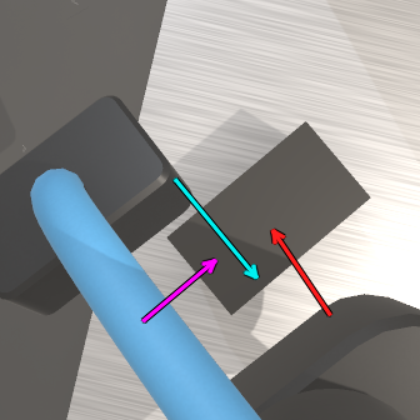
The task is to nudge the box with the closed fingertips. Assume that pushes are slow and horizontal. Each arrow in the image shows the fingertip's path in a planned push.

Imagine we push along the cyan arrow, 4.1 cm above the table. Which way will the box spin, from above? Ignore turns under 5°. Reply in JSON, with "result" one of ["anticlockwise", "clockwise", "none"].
{"result": "anticlockwise"}
